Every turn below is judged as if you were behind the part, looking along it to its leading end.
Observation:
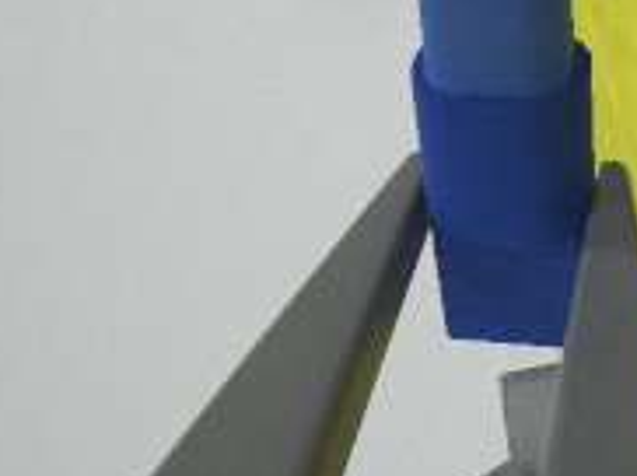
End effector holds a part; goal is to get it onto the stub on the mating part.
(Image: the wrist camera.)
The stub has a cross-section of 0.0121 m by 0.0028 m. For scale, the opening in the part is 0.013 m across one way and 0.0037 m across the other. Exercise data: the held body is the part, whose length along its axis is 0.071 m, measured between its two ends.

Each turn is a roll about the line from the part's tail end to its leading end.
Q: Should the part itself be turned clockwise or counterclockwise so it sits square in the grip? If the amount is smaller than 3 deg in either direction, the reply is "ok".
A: ok
